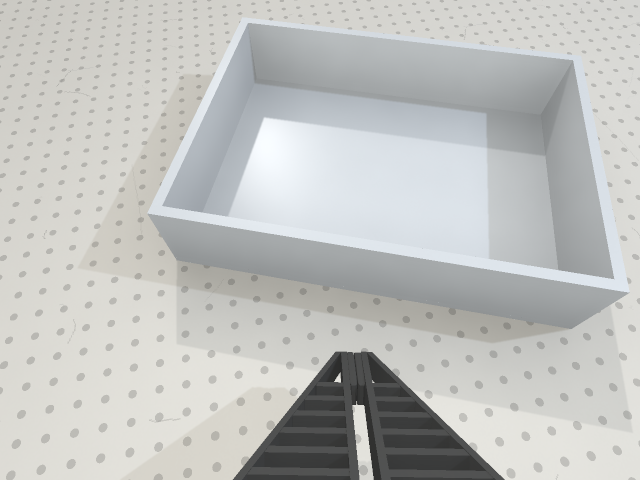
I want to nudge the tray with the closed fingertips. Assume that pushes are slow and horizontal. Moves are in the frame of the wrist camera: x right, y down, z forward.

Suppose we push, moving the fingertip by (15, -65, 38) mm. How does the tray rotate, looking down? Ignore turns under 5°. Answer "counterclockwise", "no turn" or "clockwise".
no turn
